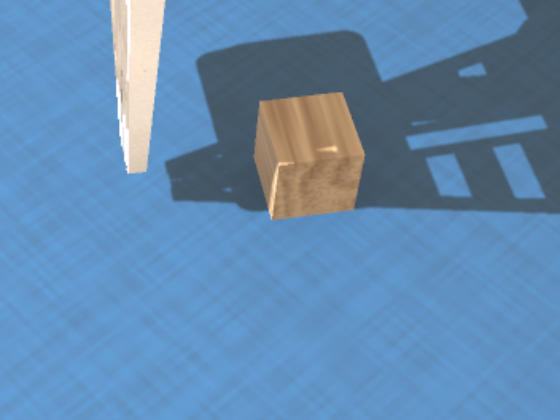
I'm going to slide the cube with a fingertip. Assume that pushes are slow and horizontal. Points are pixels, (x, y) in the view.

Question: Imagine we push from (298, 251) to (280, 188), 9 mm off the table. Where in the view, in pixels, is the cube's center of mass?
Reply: (307, 156)

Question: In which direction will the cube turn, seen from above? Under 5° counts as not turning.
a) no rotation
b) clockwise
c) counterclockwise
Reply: b
